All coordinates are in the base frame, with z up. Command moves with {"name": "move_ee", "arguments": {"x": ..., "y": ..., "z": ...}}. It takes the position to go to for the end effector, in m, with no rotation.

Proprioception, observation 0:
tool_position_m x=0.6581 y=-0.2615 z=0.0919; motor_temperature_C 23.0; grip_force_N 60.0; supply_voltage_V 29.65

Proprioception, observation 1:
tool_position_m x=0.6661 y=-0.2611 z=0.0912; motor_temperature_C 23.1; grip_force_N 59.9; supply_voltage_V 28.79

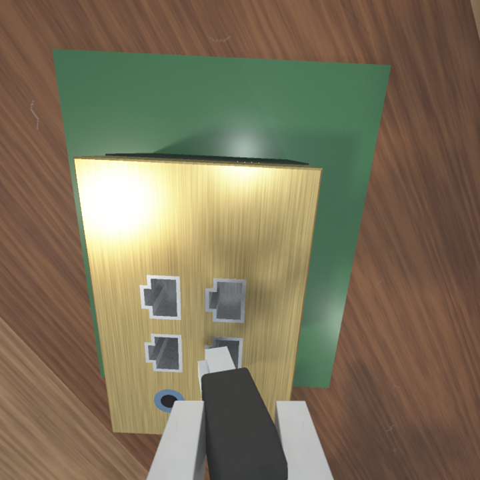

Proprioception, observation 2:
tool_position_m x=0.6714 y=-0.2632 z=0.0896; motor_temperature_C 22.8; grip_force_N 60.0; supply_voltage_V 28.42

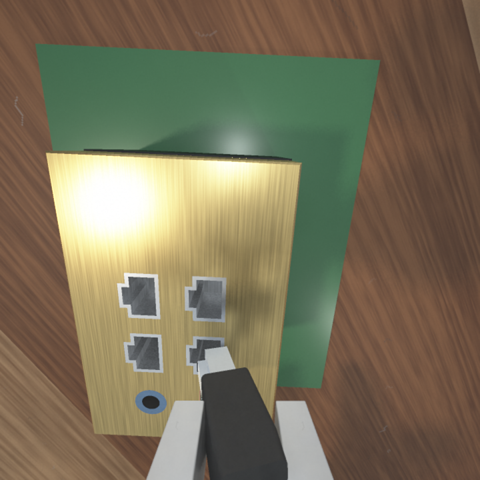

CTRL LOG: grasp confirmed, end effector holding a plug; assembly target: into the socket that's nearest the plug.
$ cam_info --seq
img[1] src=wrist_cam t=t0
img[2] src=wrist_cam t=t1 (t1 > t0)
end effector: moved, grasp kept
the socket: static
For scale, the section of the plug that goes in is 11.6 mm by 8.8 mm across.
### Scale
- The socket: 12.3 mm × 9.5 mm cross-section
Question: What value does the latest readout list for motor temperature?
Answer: 22.8 C

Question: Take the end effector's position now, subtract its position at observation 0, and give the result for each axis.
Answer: x=0.0133 y=-0.0017 z=-0.0023
